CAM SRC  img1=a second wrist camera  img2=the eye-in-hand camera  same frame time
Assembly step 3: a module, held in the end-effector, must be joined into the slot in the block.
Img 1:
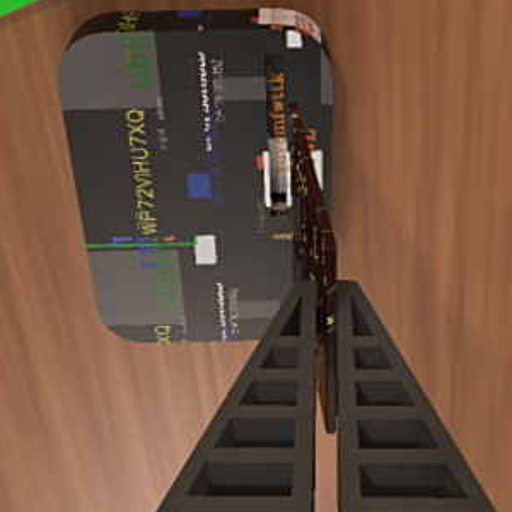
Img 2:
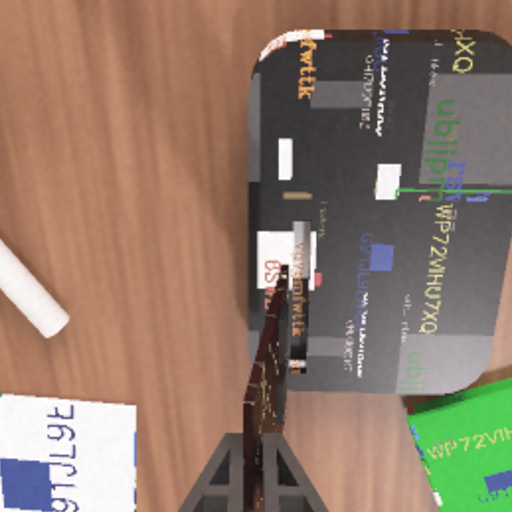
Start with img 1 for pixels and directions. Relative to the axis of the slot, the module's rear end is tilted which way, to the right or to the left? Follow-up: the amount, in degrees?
Right, 6.0 deg
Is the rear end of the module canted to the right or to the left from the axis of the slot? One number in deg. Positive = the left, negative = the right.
-6.0
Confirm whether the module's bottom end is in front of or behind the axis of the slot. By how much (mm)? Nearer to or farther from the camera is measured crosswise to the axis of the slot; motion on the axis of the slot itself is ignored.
Behind, 0.2 mm
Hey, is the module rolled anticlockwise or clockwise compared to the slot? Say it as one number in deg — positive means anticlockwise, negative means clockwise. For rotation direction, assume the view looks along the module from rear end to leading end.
0.0
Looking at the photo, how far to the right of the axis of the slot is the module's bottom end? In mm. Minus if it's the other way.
3.5
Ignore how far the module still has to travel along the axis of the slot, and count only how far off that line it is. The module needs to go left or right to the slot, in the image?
Left
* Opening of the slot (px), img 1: (276, 139)
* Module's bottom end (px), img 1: (294, 188)
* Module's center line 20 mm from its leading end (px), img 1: (307, 245)
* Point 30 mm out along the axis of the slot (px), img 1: (276, 215)
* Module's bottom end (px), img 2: (283, 344)
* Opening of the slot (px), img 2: (300, 301)
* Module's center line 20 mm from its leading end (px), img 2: (271, 398)
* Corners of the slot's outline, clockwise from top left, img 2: (293, 219), (312, 220), (306, 373), (289, 373)
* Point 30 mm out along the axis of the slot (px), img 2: (300, 372)
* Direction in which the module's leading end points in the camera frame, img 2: [0.17, -0.54, 0.82]
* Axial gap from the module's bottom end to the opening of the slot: 19.9 mm
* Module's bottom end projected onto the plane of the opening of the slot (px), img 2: (285, 299)
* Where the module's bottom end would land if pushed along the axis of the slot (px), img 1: (293, 140)
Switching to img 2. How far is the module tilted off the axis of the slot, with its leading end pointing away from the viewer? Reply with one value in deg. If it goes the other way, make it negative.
0.0
